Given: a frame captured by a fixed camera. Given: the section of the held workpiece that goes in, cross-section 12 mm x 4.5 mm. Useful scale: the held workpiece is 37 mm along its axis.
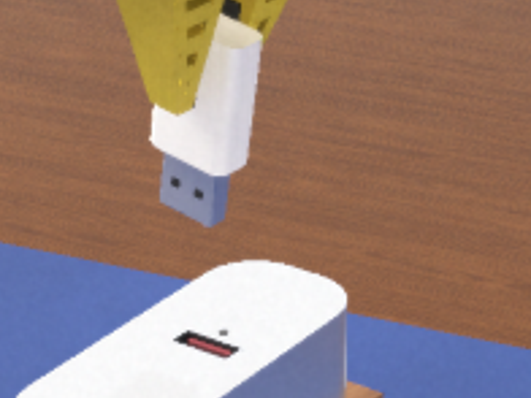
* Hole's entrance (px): (206, 344)
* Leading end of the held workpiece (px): (191, 211)
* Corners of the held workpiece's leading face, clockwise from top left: (158, 202), (173, 193), (225, 219), (209, 228)
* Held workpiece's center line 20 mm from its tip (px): (202, 114)
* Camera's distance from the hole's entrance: 45.2 cm
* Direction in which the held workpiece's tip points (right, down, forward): [-0.15, 0.78, 0.61]
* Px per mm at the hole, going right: 5.3
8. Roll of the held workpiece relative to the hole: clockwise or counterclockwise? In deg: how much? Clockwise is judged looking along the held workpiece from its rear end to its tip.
2° clockwise
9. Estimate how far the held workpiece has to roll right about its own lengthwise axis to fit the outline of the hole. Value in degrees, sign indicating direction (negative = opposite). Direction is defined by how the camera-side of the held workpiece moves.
2
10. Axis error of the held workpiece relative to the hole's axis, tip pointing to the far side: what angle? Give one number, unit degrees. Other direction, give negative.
6
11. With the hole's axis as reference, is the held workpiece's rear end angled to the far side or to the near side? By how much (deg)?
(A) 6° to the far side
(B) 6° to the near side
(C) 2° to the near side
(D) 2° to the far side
B
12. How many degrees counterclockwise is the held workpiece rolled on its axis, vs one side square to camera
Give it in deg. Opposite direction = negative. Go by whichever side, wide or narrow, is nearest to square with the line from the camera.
-35
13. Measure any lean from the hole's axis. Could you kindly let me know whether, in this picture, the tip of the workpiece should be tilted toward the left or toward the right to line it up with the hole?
The tip should be tilted toward the right.
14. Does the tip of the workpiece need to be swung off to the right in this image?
Yes.
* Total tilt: 9°
